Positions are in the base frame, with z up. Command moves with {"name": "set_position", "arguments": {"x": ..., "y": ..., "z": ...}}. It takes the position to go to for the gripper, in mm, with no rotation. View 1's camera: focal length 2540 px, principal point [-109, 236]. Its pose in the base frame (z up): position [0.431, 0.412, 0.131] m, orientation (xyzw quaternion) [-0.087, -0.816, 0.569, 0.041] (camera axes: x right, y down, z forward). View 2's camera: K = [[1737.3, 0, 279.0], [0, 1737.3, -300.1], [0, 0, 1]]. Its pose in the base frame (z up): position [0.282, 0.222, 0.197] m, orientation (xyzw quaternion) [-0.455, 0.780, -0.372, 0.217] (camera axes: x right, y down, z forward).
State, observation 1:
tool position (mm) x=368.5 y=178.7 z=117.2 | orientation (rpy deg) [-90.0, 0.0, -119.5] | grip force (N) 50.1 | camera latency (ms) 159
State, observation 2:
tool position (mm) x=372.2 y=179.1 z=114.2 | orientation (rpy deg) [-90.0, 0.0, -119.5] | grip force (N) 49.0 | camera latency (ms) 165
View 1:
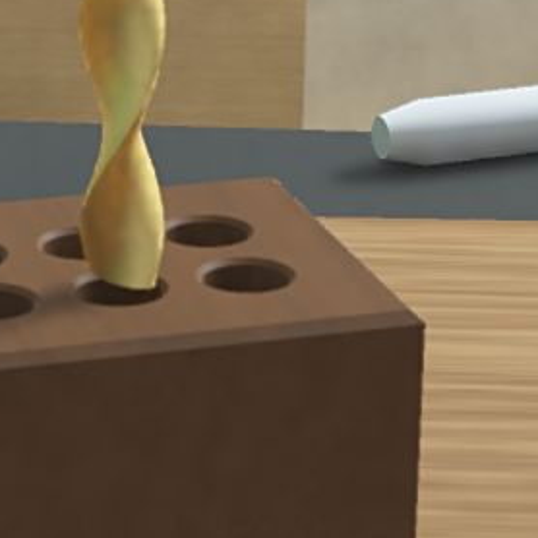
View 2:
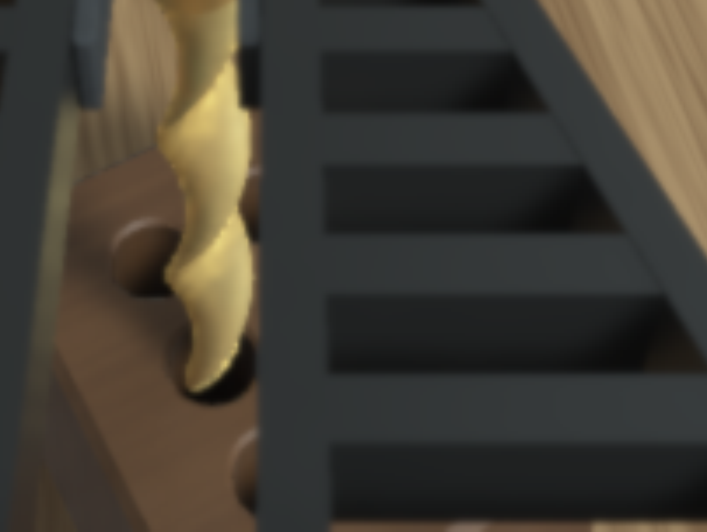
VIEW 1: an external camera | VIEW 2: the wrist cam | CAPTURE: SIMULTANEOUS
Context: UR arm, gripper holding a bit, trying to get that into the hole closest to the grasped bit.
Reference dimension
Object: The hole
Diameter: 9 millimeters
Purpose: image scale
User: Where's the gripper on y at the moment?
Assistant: 179.1 mm
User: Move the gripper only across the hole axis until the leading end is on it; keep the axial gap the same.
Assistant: {"name": "set_position", "arguments": {"x": 372.4, "y": 179.0, "z": 114.2}}
